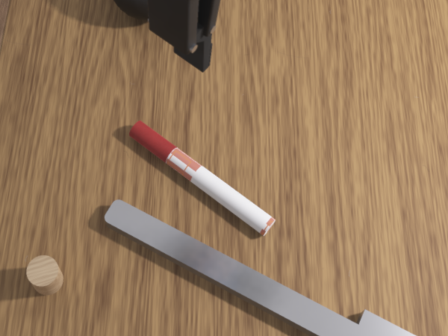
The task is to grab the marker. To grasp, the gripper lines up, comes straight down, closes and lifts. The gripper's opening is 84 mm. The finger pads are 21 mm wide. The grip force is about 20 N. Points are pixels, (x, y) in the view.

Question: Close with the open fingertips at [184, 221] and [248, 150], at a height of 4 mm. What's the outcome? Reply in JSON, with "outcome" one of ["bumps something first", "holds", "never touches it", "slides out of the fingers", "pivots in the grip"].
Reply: {"outcome": "holds"}
